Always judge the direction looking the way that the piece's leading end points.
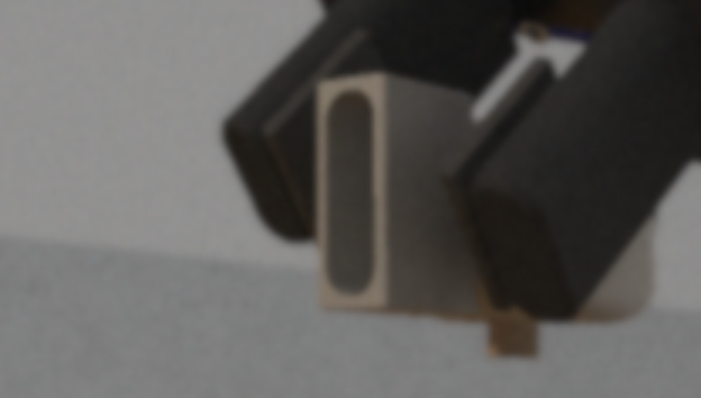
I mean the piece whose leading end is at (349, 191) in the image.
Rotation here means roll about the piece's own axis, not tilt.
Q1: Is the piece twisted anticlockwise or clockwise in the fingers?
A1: clockwise

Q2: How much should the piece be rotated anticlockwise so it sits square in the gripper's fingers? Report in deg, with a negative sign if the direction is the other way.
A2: 15
